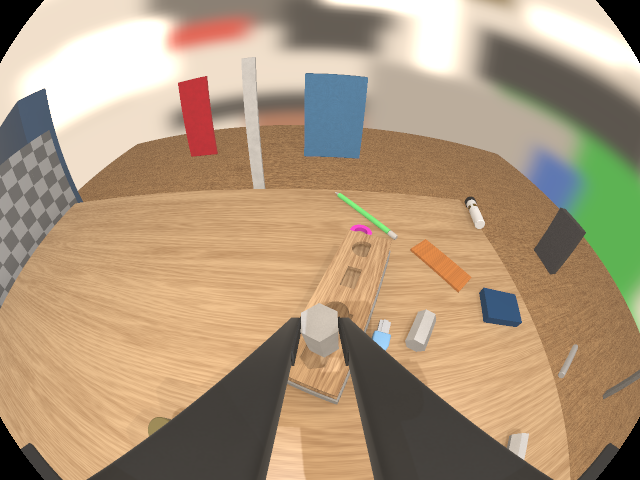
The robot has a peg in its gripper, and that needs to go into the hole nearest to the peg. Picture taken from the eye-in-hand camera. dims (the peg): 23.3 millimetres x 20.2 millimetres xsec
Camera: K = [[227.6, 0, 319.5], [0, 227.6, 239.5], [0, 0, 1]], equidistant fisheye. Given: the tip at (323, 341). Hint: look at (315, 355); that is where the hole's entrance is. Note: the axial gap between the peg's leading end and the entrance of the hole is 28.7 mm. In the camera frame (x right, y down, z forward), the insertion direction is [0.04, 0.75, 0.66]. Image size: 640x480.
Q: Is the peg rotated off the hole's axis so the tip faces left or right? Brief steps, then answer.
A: Tip at (323, 341)
30 mm back along its center line: (320, 327)
If it were straight, that would be at (322, 322)
The difference has a component of 2.8 px left
At about 1.72 px/mm, that's 2.8 / 1.72 = 1.6 mm
Its rear end leans asin(1.6 / 30) = 3° that way, so its tip points right
Final answer: Right

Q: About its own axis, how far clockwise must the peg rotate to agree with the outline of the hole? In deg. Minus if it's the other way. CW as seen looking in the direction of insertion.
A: +24

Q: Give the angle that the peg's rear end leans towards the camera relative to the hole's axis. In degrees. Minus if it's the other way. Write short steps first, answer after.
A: If it were straight, the peg would be seen about 23° from end-on
It's seen about 17° from end-on
Its rear end leans 23 - 17 = 6° towards the camera, so its tip points away from the camera
Final answer: +6

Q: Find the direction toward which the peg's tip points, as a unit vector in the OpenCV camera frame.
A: [0.08, 0.67, 0.74]

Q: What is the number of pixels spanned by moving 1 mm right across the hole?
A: 1.2

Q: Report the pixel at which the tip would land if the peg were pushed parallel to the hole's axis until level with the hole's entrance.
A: (324, 355)

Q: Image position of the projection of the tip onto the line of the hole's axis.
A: (313, 341)
